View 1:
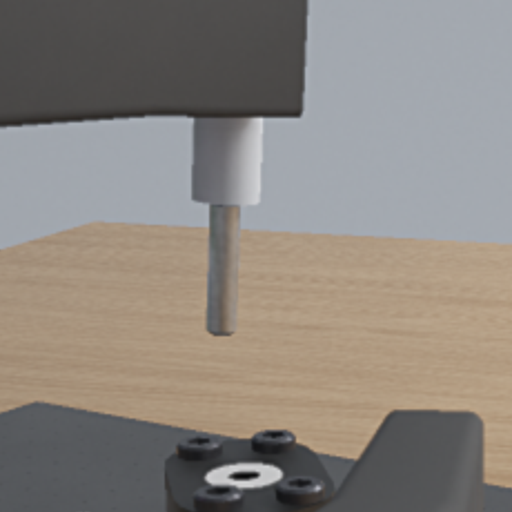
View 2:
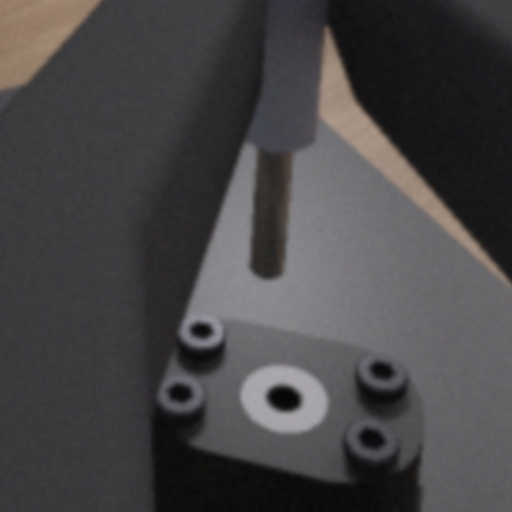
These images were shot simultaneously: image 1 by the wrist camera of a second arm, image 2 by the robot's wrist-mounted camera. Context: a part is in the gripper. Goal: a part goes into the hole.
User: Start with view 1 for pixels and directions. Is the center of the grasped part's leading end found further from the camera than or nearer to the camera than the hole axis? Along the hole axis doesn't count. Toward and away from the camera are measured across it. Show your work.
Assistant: View 1: lower end at (221, 333), hole at (244, 476)
View 2: lower end at (266, 272), hole at (284, 398)
Let g be the gap along the axis, d the offset away from view 1's camera, and s the offset to the right in view 1
s ≈ -2.3 mm
In view 1 it looks 19.0 mm out along the axis: 0.95 g + 0.32 d = 19.0
In view 2 it looks -2.6 mm across the axis (right is positive): -0.97 d + 0.26 s = -2.6
Solving: g = 19.3 mm, d = 2.1 mm
=> further

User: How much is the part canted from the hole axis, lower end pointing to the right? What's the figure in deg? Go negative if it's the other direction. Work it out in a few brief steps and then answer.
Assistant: Lower end at (221, 333)
20 mm back along its center line: (225, 185)
If it were straight, that would be at (215, 184)
The difference has a component of 10.9 px to the right
At about 7.87 px/mm, that's 10.9 / 7.87 = 1.4 mm
Its upper end leans asin(1.4 / 20) = 4° that way, so its lower end points to the left
=> -4
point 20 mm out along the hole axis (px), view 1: (238, 332)
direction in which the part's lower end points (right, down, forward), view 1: [-0.08, 0.97, 0.22]
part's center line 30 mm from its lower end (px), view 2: (283, 29)
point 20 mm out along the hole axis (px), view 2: (290, 260)
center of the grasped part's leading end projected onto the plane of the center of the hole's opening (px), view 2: (260, 406)
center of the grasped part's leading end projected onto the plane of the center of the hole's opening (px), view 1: (226, 472)

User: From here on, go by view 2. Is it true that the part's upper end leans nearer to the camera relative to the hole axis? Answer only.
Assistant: no

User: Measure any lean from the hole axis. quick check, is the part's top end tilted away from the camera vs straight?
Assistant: yes
